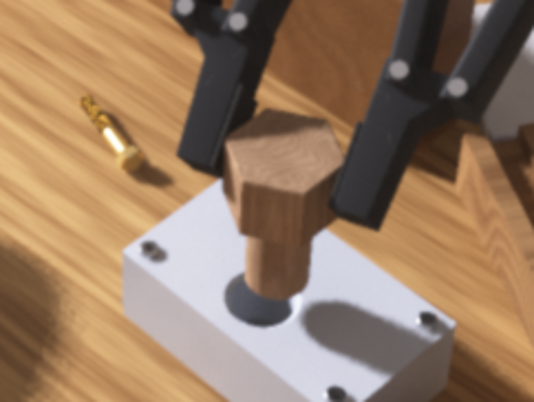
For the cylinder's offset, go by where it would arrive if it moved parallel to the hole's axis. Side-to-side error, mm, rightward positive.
3.6 mm
